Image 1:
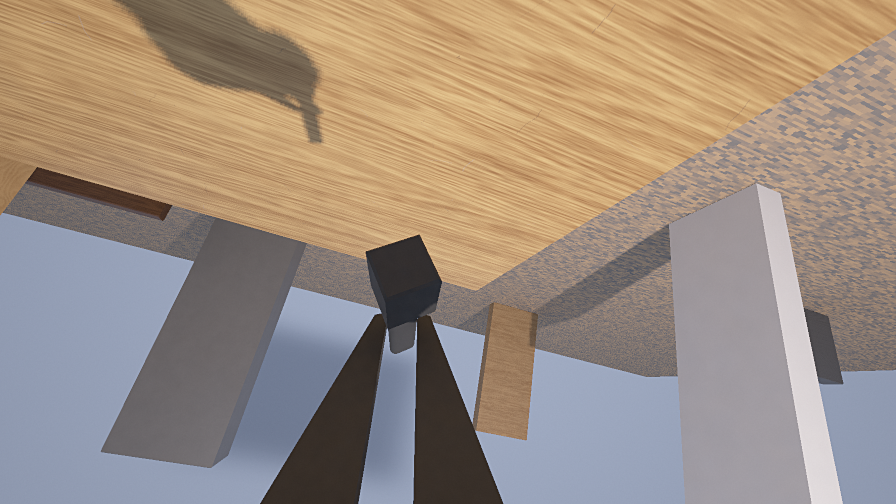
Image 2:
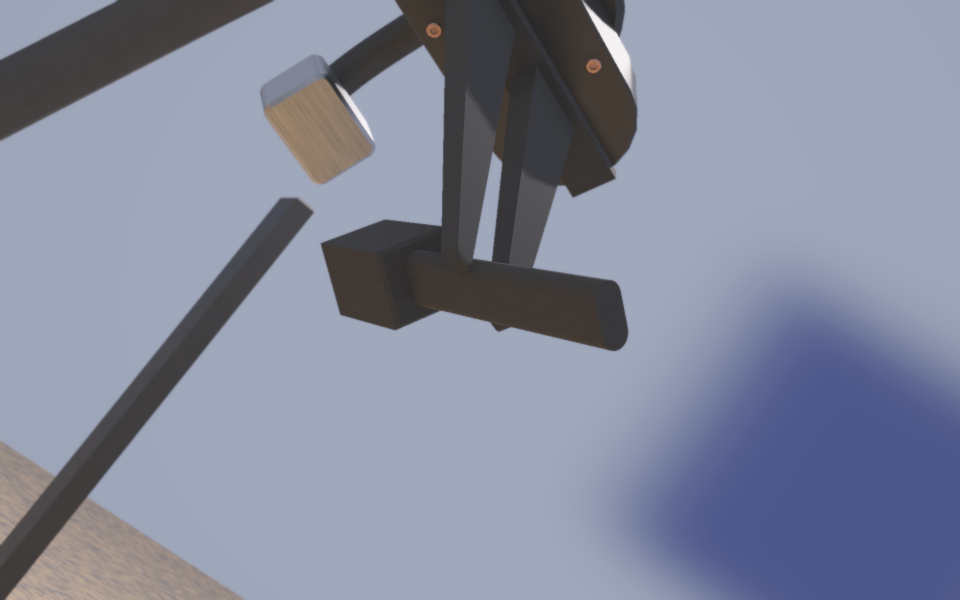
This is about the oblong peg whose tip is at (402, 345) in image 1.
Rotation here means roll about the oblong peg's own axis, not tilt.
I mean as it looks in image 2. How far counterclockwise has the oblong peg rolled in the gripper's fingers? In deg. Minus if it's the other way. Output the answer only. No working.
-24
